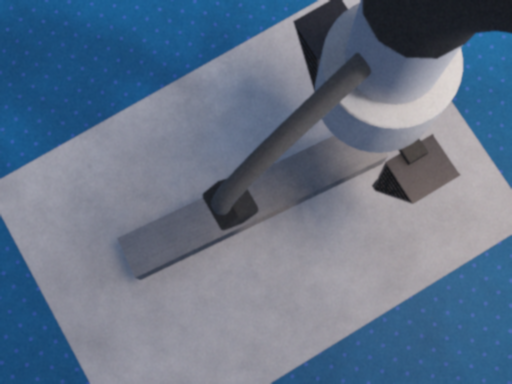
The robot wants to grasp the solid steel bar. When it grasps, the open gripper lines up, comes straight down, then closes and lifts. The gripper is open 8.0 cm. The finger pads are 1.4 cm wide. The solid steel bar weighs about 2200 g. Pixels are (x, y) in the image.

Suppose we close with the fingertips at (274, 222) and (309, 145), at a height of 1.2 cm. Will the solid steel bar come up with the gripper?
No
